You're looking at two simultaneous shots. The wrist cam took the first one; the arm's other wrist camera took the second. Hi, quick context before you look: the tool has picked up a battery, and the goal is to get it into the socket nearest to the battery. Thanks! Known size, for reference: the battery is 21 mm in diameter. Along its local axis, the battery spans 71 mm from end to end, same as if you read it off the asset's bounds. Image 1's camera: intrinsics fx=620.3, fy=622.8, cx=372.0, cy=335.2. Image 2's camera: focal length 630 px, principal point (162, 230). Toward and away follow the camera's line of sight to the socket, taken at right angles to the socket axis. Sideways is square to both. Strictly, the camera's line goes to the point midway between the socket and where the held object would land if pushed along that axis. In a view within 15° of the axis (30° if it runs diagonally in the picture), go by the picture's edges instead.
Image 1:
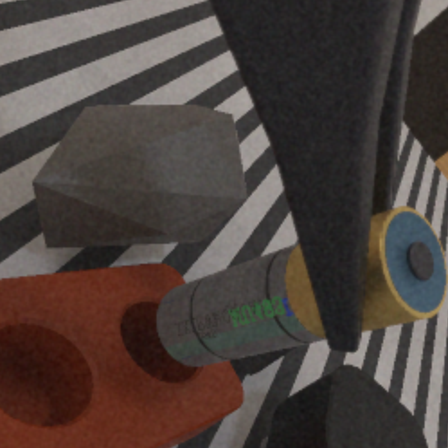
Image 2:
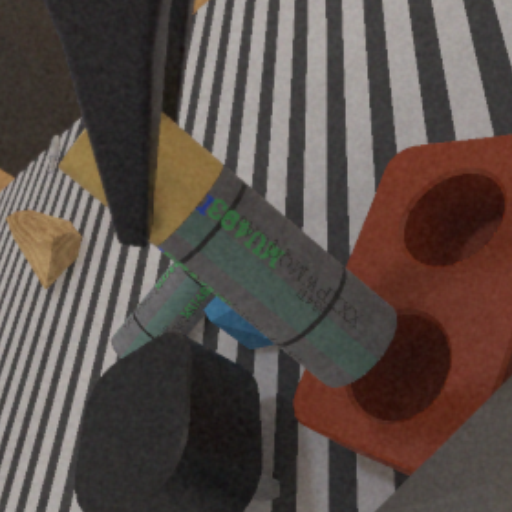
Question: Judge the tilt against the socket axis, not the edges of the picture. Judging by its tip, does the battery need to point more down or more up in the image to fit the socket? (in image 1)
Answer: down

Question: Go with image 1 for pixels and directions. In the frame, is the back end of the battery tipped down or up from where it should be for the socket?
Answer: down

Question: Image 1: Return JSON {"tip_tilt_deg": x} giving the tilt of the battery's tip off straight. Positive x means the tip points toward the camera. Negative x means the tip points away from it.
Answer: {"tip_tilt_deg": -16}

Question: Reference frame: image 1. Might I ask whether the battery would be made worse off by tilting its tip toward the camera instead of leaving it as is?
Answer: No

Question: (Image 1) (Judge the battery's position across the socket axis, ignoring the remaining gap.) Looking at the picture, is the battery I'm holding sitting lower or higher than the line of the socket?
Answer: lower
